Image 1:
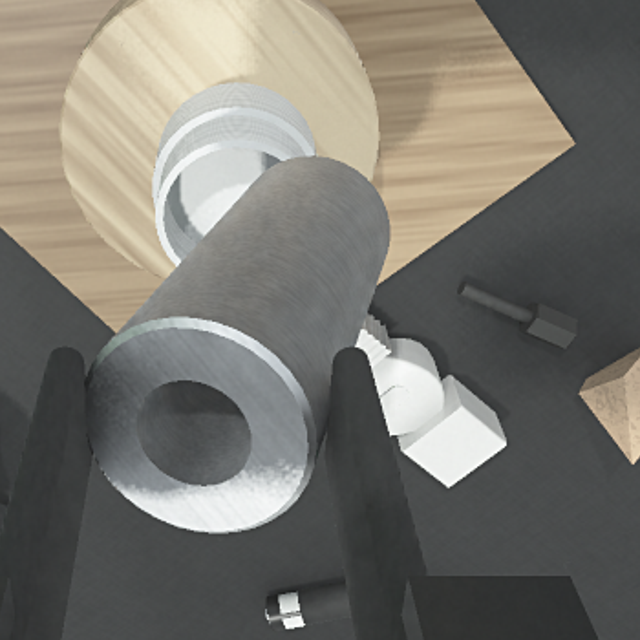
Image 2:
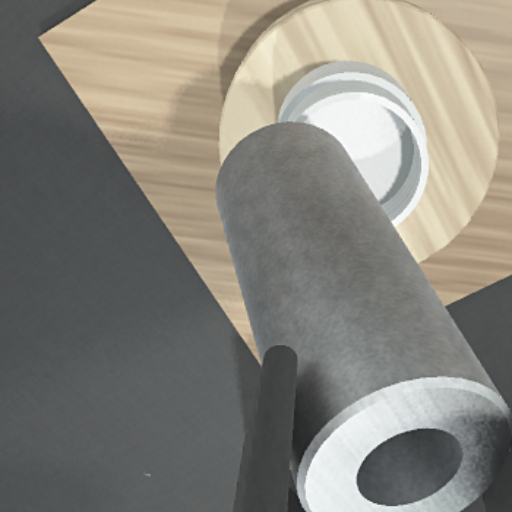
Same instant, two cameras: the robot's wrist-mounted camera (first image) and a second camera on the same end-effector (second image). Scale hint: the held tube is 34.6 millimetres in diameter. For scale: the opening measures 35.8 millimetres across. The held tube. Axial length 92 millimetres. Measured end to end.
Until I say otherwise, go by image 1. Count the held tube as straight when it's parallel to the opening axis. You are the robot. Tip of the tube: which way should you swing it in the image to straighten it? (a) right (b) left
b
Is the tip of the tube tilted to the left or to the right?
The tip is tilted to the right.
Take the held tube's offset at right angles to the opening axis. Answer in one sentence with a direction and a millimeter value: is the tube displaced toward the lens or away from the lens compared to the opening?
It is displaced 2 mm toward the lens.
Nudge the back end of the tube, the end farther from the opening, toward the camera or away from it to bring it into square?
Away from it
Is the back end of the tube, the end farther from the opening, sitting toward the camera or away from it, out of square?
Toward the camera
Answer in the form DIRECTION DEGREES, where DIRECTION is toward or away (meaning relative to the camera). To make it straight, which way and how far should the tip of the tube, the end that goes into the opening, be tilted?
toward 8.5
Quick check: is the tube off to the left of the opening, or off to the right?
It's off to the right.
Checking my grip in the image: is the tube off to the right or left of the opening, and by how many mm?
Right, 17 mm
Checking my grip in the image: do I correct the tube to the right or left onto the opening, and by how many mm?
Left, 17 mm
